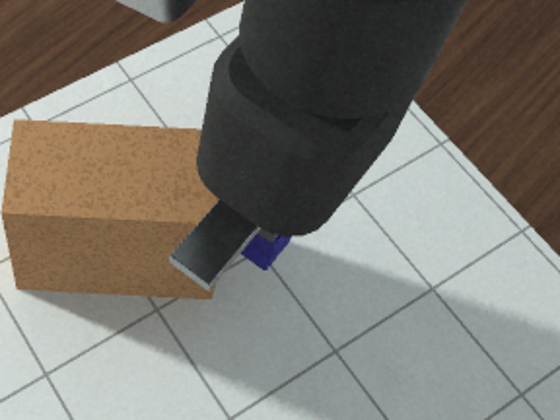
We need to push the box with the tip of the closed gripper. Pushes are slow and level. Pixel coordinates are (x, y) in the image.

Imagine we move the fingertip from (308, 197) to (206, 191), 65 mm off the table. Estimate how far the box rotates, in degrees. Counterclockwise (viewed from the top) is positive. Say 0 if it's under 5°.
0
